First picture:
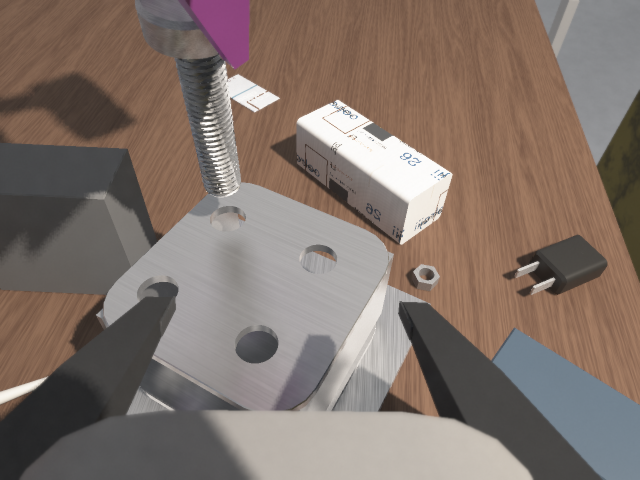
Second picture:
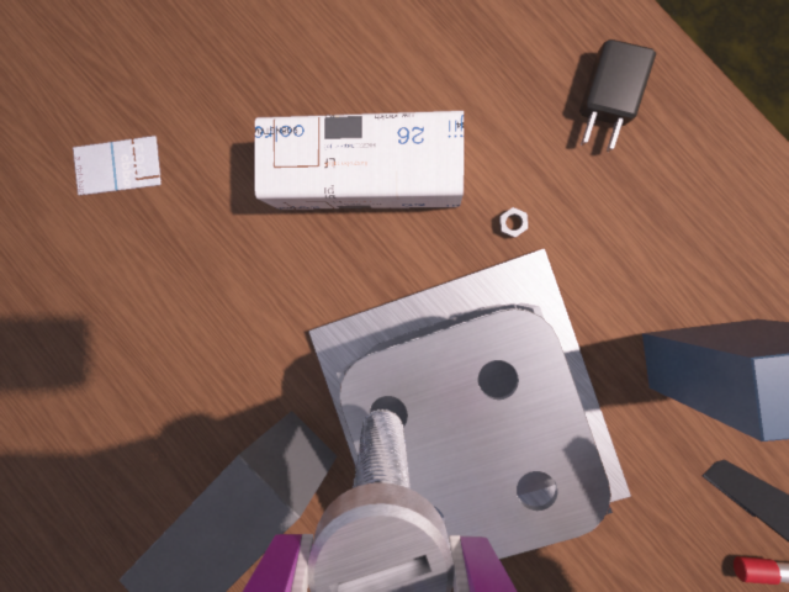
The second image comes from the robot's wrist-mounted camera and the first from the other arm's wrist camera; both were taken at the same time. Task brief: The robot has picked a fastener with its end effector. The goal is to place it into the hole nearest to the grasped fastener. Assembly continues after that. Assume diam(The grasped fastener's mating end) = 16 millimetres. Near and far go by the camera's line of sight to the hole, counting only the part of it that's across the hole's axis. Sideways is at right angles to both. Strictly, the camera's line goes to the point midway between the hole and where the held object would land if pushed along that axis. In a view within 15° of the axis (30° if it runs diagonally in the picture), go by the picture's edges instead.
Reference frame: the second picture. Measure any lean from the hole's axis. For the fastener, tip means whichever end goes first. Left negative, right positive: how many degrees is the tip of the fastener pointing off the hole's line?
-8°
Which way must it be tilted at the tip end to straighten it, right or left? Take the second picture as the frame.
right
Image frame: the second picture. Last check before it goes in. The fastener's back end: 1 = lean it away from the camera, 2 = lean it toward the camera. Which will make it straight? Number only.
2
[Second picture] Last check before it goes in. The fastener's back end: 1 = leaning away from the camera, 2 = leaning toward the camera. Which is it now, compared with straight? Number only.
1
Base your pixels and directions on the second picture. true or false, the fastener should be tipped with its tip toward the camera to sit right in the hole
false
